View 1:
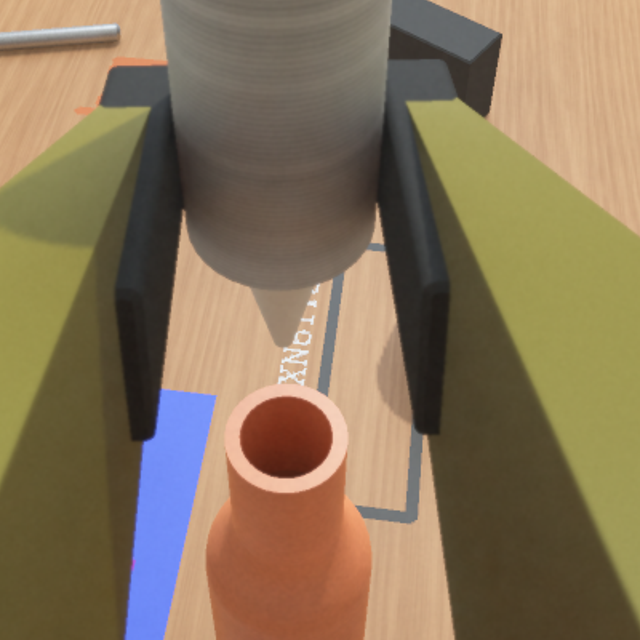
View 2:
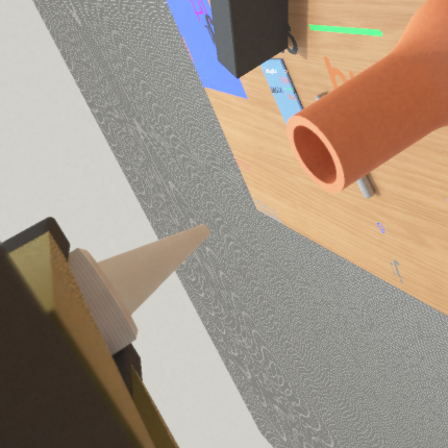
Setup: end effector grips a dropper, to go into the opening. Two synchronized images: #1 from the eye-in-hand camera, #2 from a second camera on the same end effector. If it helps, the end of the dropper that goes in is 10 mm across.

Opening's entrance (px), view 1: (286, 436)
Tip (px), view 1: (283, 339)
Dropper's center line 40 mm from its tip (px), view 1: (276, 27)
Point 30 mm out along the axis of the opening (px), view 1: (283, 275)
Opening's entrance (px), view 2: (314, 154)
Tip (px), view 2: (207, 229)
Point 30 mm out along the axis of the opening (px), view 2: (159, 254)
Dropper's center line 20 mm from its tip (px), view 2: (100, 297)
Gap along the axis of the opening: 22 mm
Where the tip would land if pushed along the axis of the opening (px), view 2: (320, 156)
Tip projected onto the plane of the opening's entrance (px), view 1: (285, 449)
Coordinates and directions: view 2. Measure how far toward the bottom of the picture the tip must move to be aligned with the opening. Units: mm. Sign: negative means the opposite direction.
-1
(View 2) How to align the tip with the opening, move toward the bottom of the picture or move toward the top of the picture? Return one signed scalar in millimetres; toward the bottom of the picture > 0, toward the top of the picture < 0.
-1
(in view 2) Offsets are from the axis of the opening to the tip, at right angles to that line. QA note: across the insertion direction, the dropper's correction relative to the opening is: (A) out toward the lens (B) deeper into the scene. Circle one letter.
B
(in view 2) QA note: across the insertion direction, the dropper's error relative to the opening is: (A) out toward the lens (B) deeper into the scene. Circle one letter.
A
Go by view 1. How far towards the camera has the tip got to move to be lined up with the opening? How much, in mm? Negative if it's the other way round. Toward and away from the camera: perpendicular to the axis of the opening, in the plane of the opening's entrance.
-2
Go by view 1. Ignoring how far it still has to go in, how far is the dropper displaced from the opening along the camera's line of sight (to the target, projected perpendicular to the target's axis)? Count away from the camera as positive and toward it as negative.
-2 mm
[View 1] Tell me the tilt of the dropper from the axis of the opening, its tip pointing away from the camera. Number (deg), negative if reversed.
0
